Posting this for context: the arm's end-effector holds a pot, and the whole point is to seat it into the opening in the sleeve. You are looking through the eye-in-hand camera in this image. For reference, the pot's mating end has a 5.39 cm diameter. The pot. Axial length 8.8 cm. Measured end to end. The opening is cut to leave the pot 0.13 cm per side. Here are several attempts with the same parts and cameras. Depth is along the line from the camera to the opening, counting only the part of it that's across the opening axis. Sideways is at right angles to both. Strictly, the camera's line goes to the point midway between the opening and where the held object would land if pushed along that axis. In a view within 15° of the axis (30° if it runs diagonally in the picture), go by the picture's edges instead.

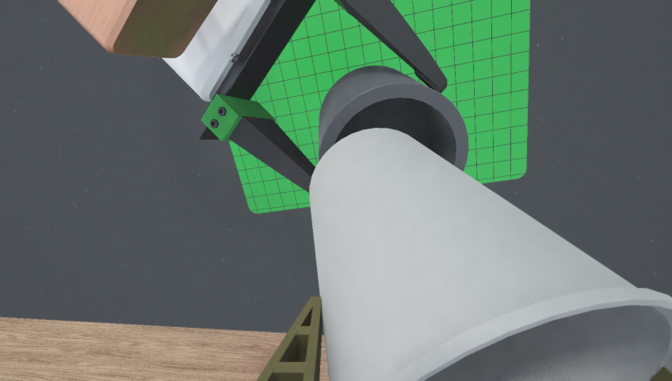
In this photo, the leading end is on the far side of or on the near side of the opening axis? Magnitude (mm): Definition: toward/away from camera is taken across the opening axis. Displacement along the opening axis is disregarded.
2 mm to the far side
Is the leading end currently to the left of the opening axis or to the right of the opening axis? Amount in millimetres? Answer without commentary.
13 mm left
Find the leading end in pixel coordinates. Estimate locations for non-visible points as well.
[372, 189]
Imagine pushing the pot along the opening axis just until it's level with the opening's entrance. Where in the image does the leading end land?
[368, 178]

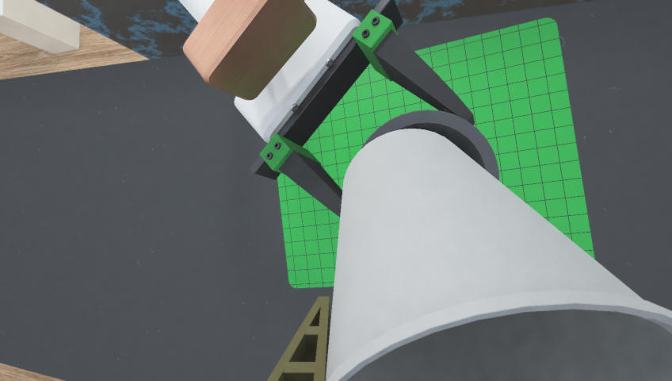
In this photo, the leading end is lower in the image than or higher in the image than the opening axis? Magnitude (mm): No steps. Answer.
1 mm lower
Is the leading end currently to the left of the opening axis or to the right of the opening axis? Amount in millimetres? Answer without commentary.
10 mm left
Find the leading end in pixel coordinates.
[404, 189]
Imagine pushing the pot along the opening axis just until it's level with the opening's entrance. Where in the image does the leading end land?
[402, 185]

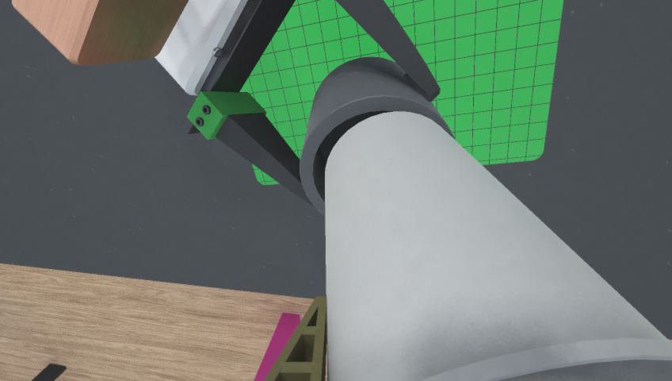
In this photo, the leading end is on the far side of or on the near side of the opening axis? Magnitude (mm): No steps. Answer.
2 mm to the near side
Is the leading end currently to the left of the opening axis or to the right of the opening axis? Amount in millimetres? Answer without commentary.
5 mm right
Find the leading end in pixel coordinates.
[389, 174]
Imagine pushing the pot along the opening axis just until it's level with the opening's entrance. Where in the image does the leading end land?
[388, 168]

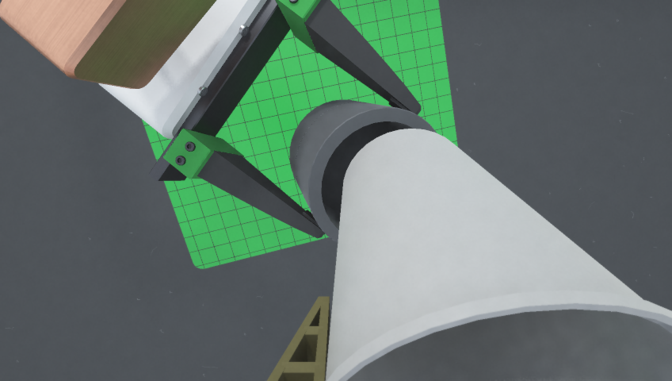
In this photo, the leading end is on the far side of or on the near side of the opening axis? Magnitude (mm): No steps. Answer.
5 mm to the far side
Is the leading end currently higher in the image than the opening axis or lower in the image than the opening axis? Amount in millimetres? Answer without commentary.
4 mm higher
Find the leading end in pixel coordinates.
[404, 189]
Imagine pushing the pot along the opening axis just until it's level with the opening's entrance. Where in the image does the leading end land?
[395, 183]

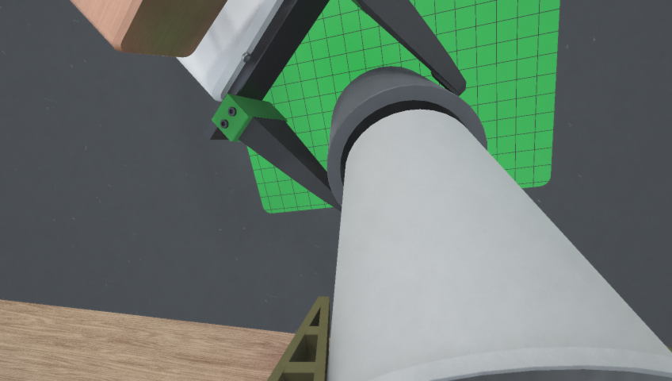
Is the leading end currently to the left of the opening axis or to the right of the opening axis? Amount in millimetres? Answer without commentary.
1 mm right
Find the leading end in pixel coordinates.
[409, 172]
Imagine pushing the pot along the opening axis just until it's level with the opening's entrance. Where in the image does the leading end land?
[407, 168]

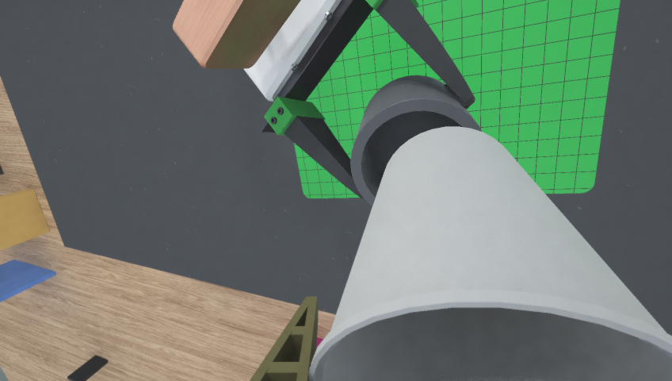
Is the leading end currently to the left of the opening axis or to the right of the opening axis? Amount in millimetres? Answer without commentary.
11 mm right
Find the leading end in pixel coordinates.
[445, 188]
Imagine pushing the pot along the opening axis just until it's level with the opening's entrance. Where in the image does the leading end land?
[438, 162]

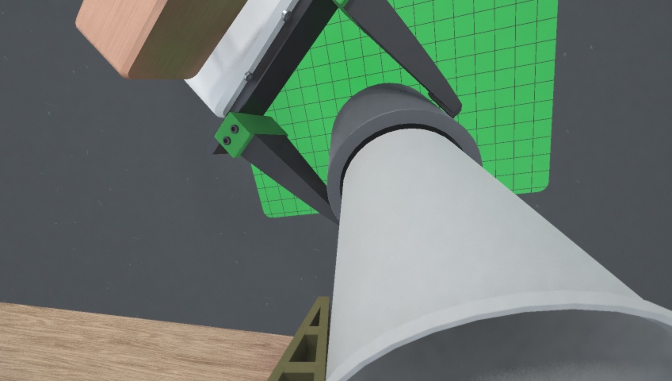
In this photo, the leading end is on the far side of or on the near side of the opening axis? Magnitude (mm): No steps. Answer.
0 mm
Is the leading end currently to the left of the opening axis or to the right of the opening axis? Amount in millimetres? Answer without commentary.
0 mm
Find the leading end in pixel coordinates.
[404, 189]
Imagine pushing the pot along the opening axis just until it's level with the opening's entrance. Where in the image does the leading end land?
[403, 187]
